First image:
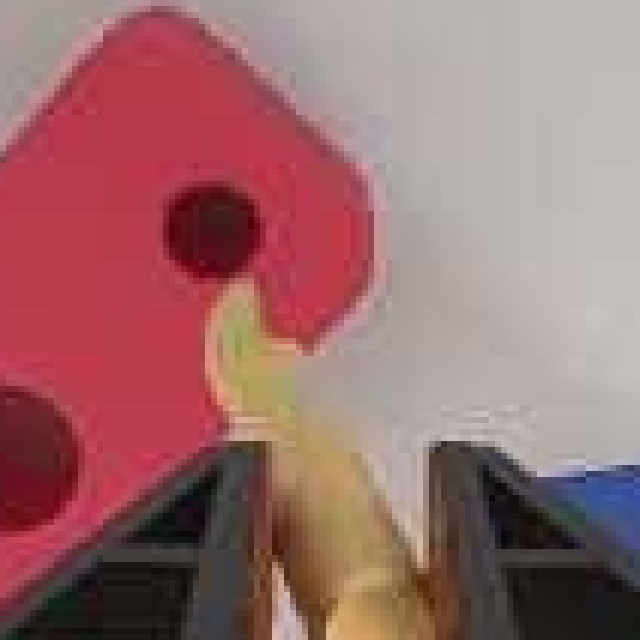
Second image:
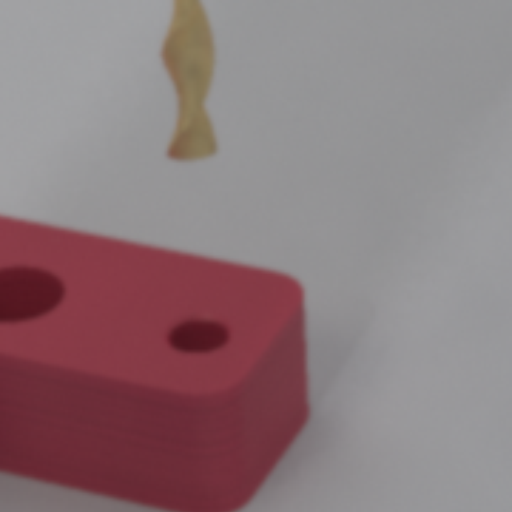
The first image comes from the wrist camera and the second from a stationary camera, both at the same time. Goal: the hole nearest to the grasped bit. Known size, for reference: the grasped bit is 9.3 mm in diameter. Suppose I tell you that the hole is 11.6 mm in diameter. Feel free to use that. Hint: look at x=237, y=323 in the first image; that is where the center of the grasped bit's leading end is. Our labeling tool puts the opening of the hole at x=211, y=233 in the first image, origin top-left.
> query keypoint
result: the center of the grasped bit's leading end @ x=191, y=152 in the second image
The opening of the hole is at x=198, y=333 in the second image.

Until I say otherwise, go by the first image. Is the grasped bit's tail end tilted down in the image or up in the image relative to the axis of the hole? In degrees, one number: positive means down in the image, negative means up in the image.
1

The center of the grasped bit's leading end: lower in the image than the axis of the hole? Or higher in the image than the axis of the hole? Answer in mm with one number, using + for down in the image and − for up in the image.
0.3

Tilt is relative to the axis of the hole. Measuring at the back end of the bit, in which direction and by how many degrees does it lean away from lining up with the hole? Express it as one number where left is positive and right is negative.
-10°

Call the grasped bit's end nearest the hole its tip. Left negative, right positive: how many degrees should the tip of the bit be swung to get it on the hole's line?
10°

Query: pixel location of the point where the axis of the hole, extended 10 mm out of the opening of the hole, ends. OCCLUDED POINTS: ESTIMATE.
x=206, y=251

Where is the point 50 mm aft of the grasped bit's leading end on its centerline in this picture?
x=315, y=495

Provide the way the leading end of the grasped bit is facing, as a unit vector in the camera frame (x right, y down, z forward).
[-0.11, -0.37, 0.92]

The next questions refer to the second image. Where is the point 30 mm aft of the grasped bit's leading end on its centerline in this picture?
x=186, y=18

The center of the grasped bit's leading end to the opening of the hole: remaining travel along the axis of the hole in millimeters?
42.2 mm

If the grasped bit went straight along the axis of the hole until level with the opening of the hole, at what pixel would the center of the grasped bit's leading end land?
x=205, y=348

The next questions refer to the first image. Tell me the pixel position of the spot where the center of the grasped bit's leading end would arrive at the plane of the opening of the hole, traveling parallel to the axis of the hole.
x=255, y=235

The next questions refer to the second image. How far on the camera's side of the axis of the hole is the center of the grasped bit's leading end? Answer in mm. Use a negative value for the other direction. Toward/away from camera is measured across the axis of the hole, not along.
5.1

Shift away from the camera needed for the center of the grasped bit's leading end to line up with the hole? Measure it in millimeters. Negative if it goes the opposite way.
5.1
